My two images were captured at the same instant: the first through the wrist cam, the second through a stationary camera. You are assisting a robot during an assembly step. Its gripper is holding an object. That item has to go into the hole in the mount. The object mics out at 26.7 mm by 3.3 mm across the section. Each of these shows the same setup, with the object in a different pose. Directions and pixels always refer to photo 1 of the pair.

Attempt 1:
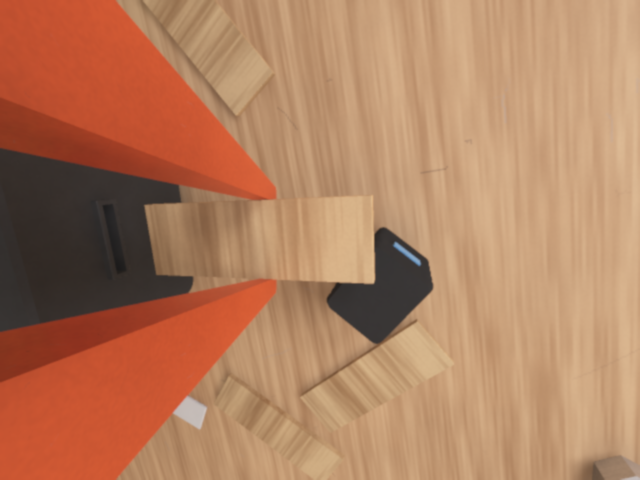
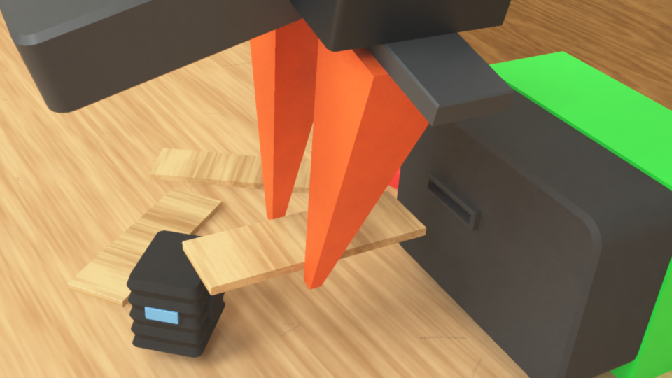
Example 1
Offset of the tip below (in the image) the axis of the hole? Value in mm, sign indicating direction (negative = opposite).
0.2
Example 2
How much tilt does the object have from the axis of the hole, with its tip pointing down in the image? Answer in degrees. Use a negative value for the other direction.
0.0
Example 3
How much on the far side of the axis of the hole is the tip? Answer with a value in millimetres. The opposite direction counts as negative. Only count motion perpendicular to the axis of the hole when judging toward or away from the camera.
0.0
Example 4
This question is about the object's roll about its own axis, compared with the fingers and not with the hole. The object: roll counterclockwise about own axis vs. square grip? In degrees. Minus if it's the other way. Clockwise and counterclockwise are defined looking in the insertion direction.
11.8
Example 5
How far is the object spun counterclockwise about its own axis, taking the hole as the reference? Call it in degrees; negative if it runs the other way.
-0.8

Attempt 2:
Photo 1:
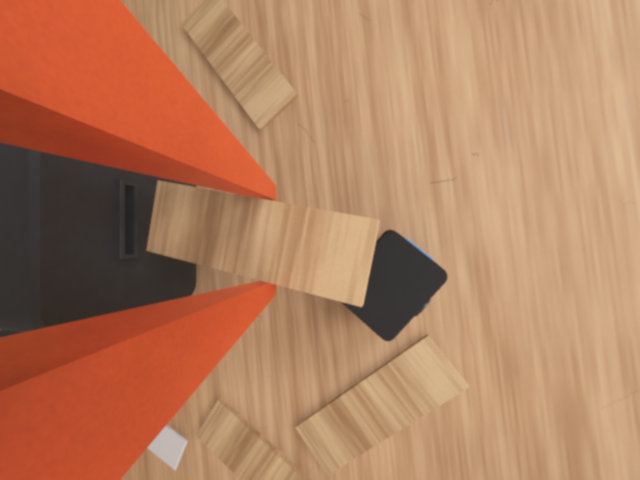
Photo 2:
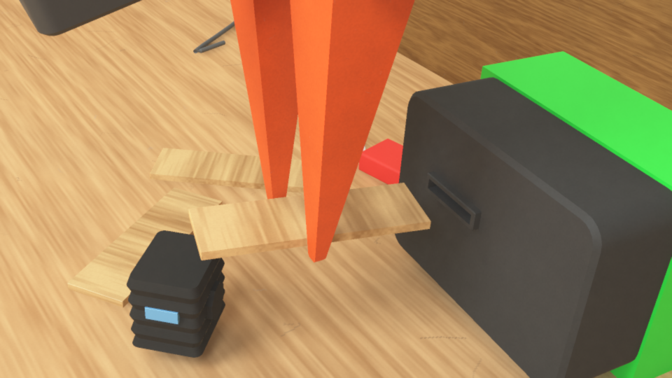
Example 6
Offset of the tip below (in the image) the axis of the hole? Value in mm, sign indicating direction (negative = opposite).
-1.3
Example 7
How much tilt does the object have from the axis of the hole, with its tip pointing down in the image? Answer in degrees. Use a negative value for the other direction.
-11.2
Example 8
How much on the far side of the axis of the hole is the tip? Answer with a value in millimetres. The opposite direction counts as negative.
-2.9
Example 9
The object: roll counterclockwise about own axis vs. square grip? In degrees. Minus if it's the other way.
0.0
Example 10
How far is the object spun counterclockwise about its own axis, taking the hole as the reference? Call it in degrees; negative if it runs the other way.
0.0

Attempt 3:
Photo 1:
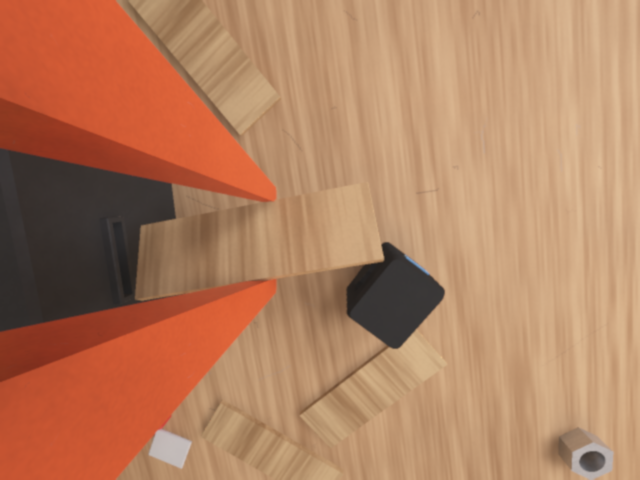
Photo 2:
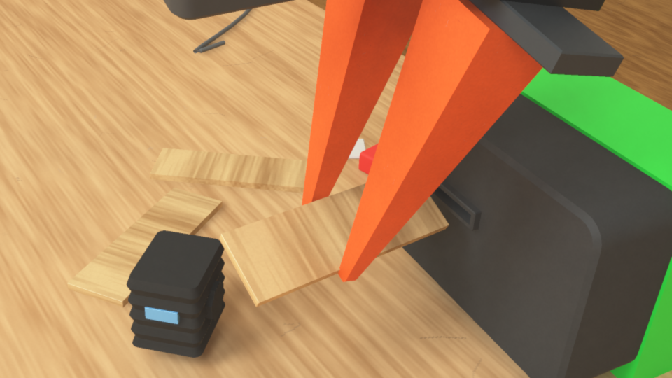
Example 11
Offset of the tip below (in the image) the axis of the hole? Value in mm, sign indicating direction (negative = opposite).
1.1
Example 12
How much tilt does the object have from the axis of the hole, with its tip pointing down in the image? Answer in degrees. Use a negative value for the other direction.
7.8
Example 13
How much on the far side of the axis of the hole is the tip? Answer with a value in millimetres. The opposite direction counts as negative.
-3.7
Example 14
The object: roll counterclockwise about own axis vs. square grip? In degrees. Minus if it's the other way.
-18.6
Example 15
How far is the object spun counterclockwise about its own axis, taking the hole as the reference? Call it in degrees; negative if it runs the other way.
-28.1

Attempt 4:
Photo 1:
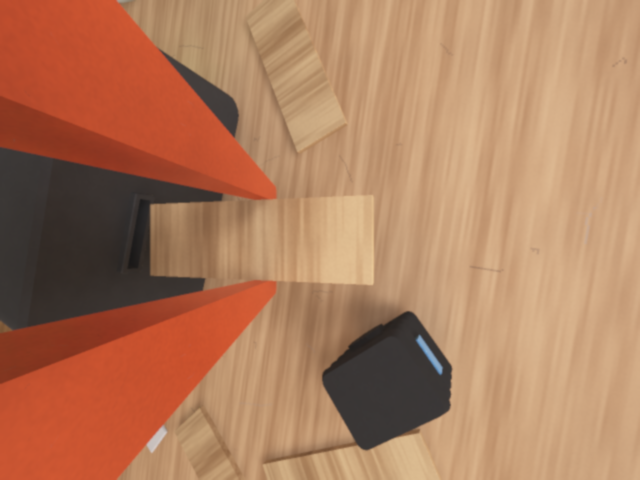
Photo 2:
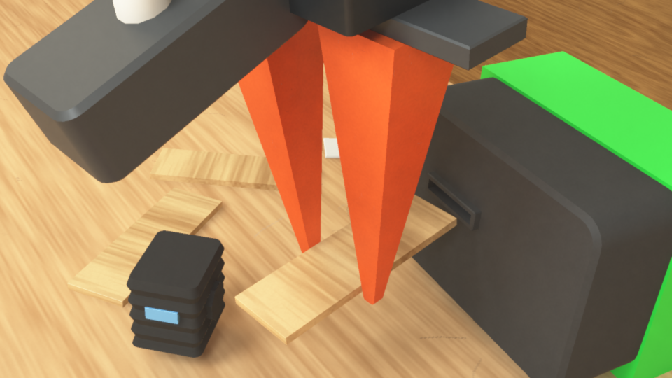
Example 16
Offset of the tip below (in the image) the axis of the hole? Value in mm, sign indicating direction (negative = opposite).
0.0
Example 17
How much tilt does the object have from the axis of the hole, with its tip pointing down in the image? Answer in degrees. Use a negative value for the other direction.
16.1
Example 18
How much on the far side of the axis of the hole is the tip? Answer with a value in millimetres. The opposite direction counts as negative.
0.1
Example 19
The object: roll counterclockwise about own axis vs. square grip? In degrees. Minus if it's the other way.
0.0
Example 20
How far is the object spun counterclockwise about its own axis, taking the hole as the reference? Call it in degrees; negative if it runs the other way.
0.0

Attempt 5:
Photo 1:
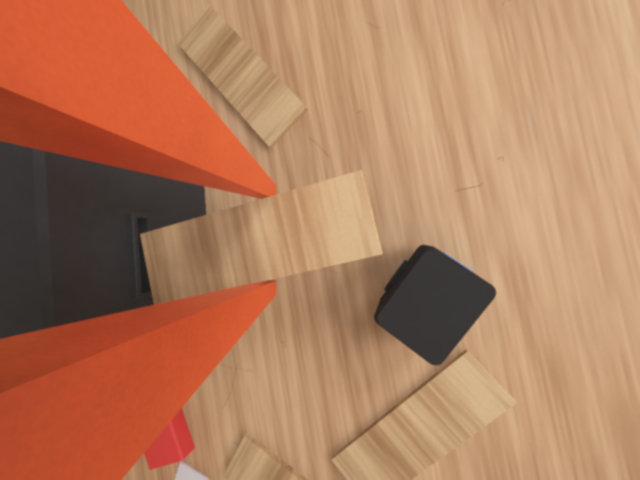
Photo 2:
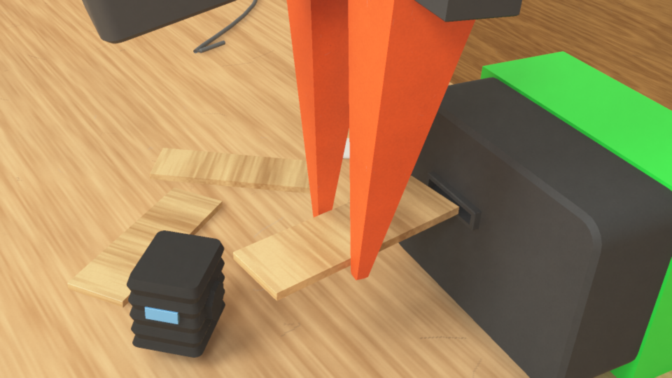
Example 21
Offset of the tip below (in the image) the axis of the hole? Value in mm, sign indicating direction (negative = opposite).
5.6
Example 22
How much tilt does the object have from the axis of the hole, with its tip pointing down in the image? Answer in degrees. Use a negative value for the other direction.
9.2
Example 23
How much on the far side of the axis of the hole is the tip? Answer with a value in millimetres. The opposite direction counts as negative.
-0.5
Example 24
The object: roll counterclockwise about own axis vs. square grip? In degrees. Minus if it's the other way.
-0.5
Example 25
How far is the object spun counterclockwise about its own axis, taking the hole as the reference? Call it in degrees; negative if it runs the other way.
0.0
